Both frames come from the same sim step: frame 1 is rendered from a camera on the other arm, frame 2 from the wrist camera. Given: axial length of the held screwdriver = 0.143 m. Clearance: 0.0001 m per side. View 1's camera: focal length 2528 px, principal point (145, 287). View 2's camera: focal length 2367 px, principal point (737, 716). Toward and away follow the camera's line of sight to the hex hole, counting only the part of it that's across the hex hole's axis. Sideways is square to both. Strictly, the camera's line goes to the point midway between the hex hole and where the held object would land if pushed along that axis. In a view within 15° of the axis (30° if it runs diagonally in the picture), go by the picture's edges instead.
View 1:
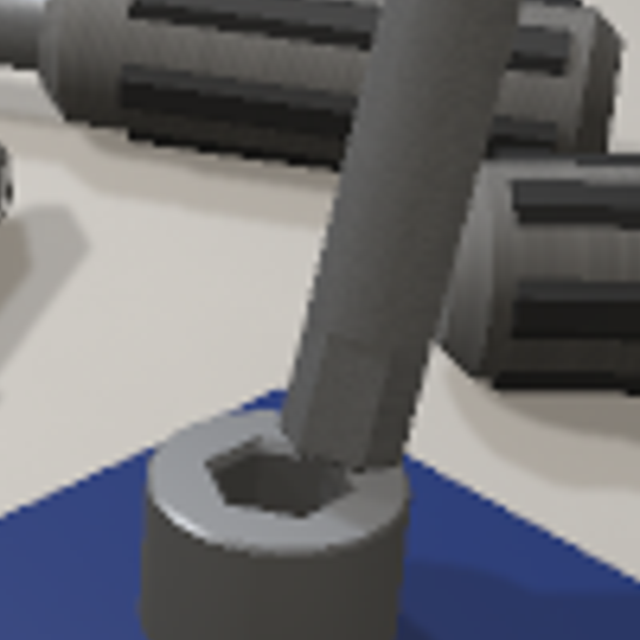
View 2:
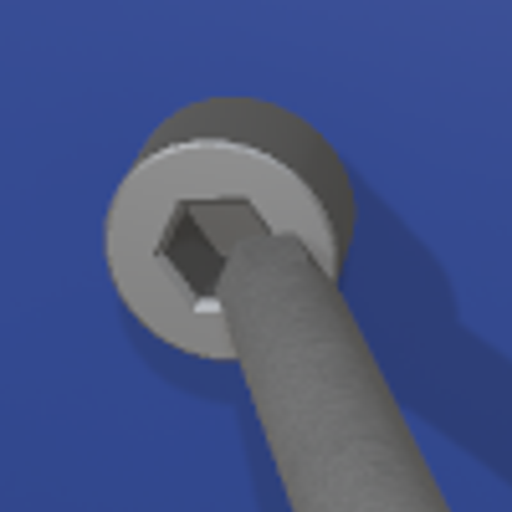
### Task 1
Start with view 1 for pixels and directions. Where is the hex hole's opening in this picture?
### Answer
(279, 476)
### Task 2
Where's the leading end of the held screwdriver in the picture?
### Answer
(337, 452)
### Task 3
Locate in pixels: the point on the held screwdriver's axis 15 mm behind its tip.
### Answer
(385, 264)
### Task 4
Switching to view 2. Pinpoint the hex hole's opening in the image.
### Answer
(220, 255)
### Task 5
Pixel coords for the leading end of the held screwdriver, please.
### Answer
(271, 281)
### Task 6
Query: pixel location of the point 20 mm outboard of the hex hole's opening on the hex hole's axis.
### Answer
(178, 346)
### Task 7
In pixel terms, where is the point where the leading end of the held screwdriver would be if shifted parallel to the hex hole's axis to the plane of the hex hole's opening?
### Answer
(273, 275)
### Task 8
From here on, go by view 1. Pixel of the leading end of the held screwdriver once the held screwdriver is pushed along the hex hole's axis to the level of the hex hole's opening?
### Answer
(336, 467)
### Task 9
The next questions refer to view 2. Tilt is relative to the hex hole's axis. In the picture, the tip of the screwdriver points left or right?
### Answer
left
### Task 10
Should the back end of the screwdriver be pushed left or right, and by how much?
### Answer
Left, 13.2°
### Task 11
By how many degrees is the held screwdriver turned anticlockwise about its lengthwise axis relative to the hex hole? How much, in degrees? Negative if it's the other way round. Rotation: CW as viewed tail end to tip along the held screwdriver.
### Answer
0.0
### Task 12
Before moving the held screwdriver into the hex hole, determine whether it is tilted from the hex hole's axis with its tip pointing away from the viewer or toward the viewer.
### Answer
away
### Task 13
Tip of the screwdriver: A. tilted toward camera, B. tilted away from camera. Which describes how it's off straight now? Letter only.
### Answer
B
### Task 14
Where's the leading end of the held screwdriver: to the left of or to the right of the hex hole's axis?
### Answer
right
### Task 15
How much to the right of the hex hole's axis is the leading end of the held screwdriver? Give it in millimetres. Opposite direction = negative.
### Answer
4.7
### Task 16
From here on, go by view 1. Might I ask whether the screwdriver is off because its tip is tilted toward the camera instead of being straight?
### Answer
Yes
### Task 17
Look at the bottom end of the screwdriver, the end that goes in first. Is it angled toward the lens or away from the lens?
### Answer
toward
